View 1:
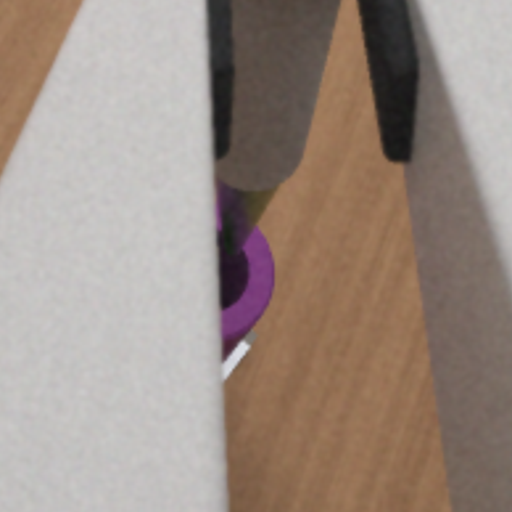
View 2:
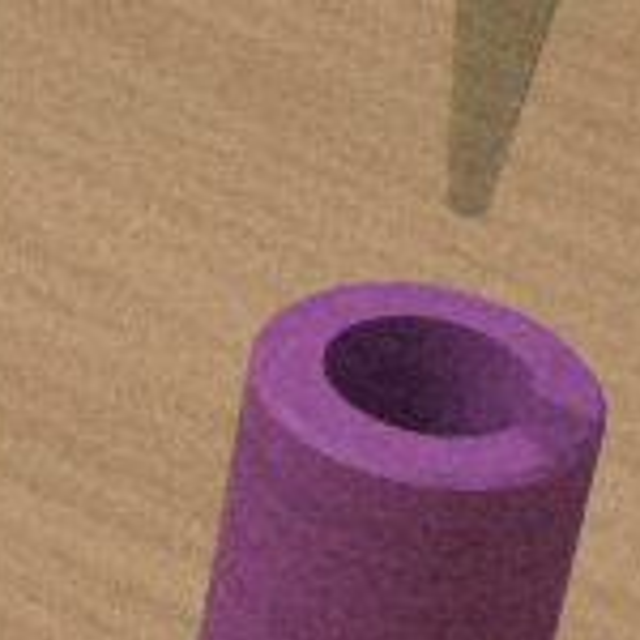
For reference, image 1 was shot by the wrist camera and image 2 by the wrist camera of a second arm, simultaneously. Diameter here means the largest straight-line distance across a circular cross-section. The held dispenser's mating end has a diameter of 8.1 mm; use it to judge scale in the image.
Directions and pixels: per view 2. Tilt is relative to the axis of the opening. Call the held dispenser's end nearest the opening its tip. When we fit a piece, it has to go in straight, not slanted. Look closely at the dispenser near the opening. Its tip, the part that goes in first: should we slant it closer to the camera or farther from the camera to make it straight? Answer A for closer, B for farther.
A
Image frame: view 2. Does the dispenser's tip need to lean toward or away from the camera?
It needs to lean toward the camera.
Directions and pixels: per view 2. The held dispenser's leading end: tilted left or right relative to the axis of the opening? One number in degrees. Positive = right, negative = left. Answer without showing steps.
+1
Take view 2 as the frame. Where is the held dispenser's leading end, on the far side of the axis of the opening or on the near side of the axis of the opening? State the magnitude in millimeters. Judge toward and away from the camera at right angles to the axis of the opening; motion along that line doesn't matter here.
0.9 mm to the far side
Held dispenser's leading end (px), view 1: (233, 248)
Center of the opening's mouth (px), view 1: (209, 269)
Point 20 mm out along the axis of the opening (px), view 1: (252, 207)
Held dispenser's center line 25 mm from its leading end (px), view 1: (248, 162)
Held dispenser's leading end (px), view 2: (467, 203)
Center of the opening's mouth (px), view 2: (430, 375)
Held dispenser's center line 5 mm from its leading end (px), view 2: (487, 98)
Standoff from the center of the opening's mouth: 7.2 mm
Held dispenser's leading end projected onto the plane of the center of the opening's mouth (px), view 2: (433, 363)
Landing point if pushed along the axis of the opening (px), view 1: (218, 269)
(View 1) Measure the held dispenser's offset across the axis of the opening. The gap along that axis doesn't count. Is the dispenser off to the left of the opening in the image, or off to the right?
It's off to the right.
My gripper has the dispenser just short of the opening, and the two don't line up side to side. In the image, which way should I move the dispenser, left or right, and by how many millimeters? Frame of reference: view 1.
Left, 0.9 mm
